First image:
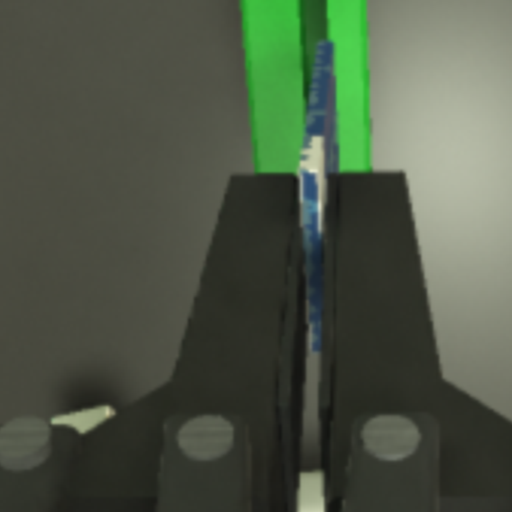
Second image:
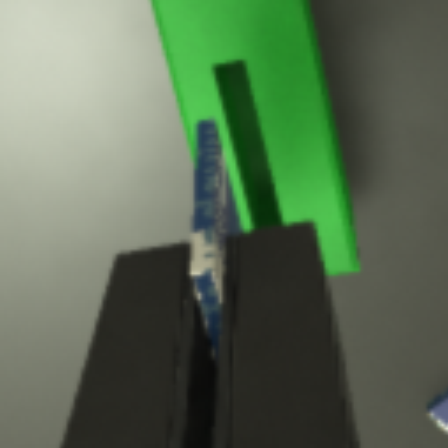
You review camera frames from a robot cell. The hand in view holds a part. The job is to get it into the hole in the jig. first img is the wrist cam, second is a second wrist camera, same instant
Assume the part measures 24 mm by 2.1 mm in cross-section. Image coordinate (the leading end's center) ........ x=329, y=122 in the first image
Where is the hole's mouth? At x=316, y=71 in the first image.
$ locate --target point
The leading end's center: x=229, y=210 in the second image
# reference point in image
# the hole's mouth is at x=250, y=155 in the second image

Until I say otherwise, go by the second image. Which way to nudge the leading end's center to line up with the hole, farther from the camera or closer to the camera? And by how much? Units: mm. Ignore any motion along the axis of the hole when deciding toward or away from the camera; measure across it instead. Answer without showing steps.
farther, 0.2 mm
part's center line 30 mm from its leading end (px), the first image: x=315, y=254
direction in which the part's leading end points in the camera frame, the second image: [0.02, -0.41, 0.91]
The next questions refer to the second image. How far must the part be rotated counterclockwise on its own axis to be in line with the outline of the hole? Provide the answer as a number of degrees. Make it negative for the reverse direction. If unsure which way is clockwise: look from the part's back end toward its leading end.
0
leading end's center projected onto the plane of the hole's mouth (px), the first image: x=331, y=75
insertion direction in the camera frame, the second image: [0.05, -0.42, 0.91]
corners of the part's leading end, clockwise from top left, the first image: x=317, y=41, x=334, y=40, x=341, y=199, x=325, y=199
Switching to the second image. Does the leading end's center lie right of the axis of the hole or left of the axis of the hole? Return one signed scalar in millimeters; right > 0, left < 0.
-2.3
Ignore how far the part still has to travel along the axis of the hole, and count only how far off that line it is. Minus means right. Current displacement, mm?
2.3 mm
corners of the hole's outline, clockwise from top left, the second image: x=211, y=65, x=244, y=59, x=287, y=240, x=256, y=245
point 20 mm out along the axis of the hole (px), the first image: x=311, y=140
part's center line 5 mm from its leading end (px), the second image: x=229, y=232
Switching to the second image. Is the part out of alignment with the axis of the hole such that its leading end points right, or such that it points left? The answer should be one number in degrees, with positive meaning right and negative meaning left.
-2
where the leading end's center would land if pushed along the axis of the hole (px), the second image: x=232, y=153
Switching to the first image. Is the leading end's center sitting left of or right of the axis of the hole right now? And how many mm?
right, 2.3 mm
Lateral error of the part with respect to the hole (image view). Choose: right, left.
Right
